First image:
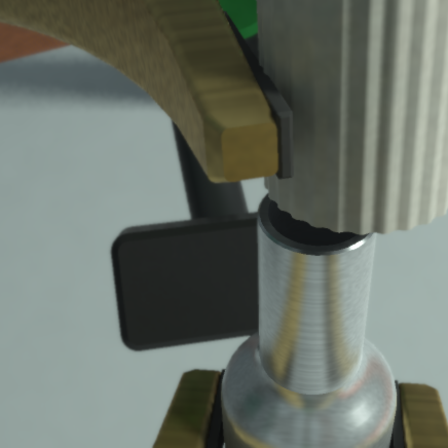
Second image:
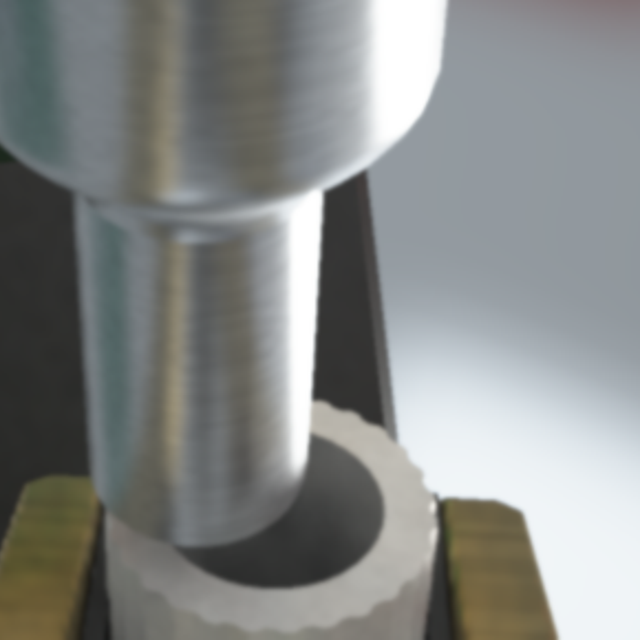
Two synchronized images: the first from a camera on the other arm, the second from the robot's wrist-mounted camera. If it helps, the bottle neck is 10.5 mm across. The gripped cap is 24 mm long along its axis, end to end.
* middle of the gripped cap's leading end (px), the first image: x=361, y=178
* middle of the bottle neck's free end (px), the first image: x=317, y=212
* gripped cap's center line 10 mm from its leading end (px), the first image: x=366, y=67
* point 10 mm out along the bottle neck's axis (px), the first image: x=322, y=114
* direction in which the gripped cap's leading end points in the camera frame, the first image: [0.03, 0.84, 0.54]
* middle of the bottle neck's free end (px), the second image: x=197, y=460
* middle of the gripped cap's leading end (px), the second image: x=270, y=502
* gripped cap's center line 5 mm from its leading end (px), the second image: x=267, y=574
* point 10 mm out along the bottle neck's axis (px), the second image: x=197, y=588
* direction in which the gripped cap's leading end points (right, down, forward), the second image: [0.01, -0.86, -0.50]
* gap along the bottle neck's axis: 3.3 mm
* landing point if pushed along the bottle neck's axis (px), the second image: x=272, y=458
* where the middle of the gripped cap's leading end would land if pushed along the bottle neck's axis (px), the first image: x=358, y=208
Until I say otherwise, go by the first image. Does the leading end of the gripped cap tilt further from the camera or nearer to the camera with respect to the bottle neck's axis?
nearer
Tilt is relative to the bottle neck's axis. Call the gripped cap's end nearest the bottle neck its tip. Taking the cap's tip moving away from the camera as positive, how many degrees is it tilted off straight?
-6°
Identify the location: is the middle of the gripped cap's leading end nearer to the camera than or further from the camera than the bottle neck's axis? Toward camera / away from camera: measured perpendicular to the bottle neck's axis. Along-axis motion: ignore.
further
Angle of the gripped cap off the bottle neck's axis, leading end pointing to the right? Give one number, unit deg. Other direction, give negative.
2
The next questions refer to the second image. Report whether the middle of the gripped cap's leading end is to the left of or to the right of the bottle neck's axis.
right
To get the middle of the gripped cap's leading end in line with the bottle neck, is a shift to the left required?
yes
